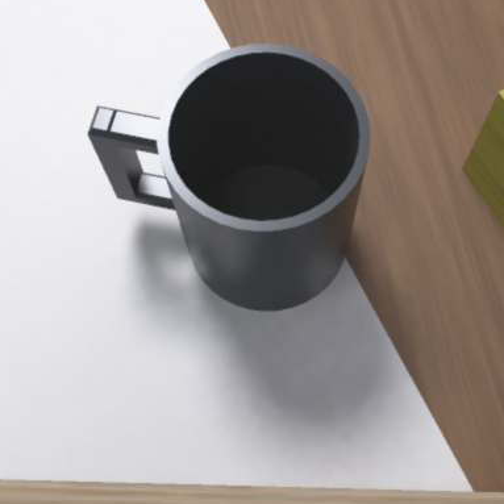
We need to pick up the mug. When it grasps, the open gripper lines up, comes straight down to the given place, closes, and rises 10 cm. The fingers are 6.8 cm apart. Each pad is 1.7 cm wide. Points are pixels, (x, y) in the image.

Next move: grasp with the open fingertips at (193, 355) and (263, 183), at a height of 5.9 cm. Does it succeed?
Yes.
